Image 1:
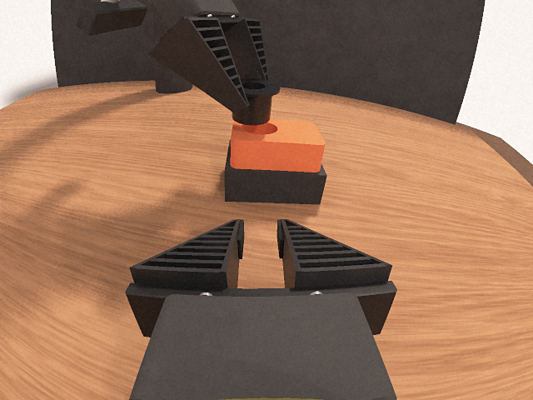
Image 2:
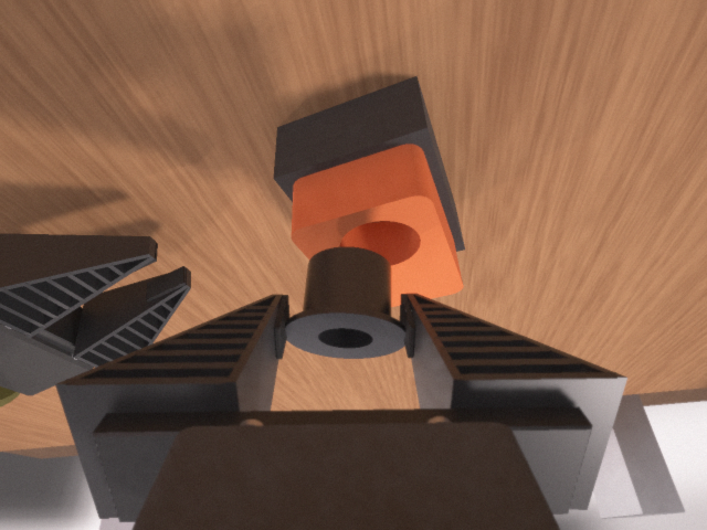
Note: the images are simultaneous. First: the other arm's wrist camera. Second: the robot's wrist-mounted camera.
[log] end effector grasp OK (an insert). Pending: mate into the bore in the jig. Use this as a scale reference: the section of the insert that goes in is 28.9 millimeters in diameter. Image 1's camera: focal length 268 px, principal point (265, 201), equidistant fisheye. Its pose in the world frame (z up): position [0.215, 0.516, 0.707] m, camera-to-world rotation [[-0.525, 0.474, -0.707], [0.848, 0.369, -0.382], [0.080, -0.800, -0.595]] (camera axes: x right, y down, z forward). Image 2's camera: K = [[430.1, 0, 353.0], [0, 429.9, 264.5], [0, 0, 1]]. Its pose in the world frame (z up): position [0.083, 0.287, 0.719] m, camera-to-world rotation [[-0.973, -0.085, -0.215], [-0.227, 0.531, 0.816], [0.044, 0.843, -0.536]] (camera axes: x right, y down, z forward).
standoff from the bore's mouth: 12 mm
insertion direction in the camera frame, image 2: [-0.04, -0.84, 0.54]
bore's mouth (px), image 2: (380, 246)
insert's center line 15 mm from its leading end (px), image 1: (252, 98)
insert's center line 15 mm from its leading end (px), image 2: (347, 309)
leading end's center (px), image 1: (251, 117)
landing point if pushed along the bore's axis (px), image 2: (348, 241)
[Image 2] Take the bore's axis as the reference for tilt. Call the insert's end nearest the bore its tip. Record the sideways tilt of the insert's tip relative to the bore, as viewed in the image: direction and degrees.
Right, 5°
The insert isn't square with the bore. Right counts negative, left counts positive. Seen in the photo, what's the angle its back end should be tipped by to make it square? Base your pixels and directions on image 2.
-5°
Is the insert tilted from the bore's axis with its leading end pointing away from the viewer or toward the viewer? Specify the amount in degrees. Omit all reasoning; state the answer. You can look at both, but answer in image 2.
1° toward
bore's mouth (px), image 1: (259, 127)
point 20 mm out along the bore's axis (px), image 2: (384, 293)
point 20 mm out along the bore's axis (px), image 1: (261, 103)
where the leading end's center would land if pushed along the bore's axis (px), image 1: (250, 131)
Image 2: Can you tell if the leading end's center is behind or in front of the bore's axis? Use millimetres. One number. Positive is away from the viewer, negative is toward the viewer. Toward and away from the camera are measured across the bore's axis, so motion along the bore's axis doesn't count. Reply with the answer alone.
-4
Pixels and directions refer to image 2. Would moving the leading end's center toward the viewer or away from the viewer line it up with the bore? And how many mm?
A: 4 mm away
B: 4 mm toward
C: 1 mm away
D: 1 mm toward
A
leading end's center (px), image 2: (349, 269)
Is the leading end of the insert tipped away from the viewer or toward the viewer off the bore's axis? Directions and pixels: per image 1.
away
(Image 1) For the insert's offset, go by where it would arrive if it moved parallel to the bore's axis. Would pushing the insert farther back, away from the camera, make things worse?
No
